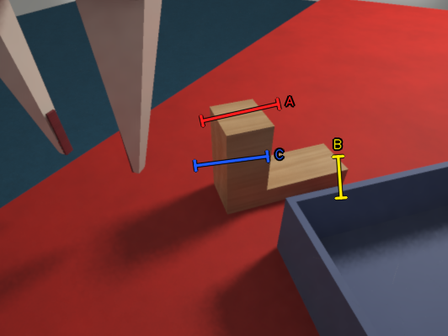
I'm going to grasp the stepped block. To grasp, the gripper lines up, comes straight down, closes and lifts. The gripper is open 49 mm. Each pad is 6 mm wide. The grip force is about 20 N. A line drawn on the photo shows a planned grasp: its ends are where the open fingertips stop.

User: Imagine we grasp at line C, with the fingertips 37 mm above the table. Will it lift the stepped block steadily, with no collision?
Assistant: Yes
